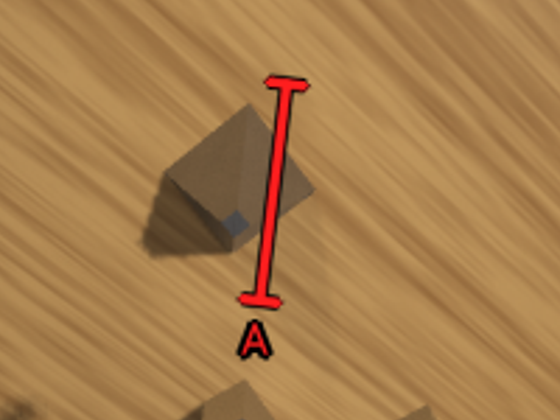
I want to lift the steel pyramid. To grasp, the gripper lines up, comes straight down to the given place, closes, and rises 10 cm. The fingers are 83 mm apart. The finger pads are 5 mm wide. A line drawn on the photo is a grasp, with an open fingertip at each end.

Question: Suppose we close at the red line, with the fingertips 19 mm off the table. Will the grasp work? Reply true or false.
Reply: false
